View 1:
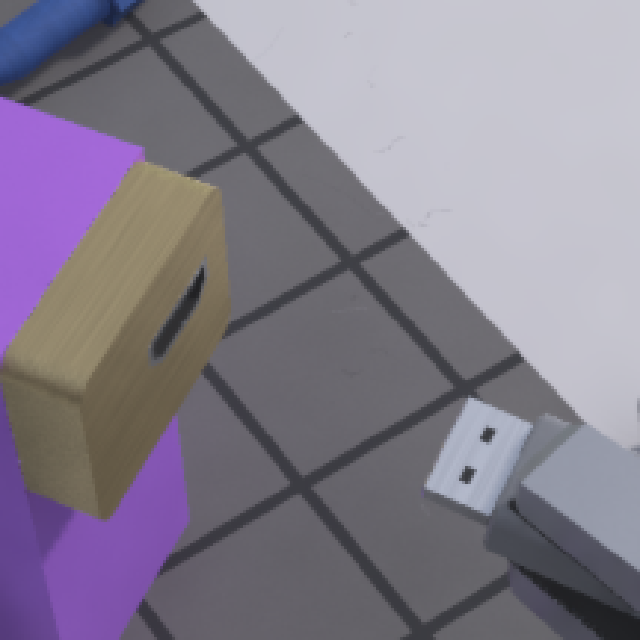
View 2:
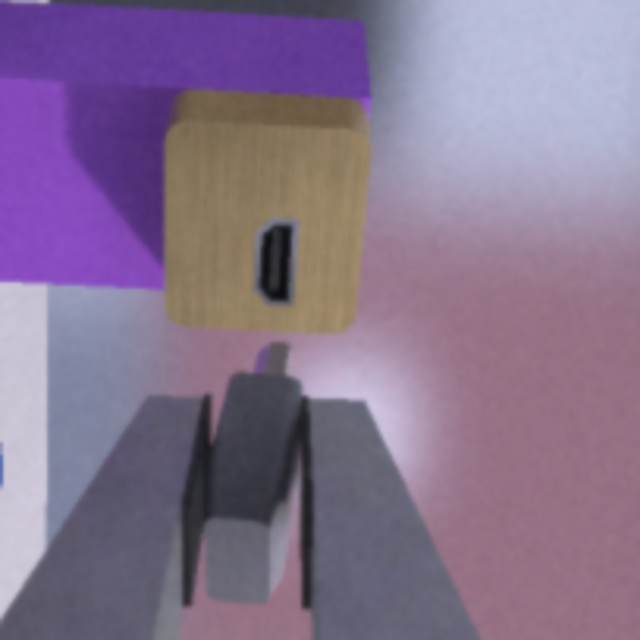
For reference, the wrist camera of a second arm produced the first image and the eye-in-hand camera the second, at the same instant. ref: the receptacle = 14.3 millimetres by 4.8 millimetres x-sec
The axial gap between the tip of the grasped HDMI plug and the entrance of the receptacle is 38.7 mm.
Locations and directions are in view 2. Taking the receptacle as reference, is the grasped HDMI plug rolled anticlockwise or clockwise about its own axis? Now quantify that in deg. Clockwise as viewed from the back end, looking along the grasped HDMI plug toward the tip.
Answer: Anticlockwise, 2.1°

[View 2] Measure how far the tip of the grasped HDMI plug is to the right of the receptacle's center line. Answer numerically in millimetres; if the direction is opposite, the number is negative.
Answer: 0.2

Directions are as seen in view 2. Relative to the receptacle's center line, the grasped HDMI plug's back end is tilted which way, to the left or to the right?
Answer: Left

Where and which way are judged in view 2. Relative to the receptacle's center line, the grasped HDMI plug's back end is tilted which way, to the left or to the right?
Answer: Left

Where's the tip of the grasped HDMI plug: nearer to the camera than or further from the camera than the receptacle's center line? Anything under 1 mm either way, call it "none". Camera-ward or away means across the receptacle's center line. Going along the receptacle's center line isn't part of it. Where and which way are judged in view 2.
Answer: Nearer

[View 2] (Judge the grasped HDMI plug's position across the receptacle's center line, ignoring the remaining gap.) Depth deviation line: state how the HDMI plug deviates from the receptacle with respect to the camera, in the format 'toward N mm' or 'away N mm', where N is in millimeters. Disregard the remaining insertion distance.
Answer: toward 4.6 mm
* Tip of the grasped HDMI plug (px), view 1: (443, 449)
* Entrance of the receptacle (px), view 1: (179, 316)
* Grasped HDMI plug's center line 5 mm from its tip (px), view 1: (481, 466)
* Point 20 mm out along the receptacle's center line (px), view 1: (320, 369)
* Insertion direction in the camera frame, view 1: [-0.90, -0.33, 0.28]
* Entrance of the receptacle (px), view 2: (275, 262)
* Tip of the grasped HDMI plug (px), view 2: (273, 383)
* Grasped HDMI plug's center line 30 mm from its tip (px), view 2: (243, 531)
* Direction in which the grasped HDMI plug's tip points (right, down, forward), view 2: [0.10, -0.61, 0.79]
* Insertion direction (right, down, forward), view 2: [0.00, -0.61, 0.79]
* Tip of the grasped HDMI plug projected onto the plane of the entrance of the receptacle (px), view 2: (277, 237)
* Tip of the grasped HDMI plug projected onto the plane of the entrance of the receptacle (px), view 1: (162, 342)

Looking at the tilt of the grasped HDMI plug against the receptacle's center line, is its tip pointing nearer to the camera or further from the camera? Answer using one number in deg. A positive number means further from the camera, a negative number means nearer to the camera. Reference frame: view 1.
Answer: -5.2

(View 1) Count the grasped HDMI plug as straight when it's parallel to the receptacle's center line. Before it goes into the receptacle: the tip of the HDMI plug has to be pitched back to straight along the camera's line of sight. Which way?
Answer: Away from the lens
